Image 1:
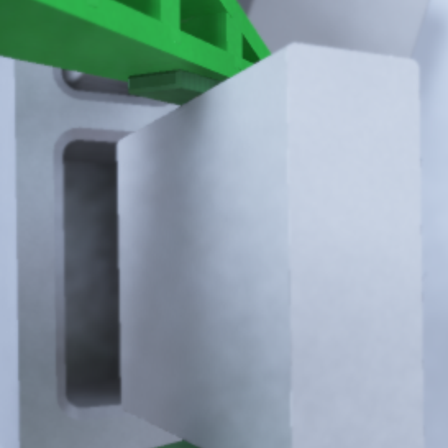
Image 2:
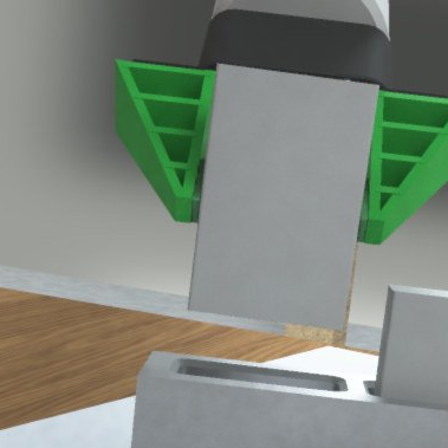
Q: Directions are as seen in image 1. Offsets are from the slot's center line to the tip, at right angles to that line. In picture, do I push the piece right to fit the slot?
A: No
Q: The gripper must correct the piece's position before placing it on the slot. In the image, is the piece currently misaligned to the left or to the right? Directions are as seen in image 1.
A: To the right
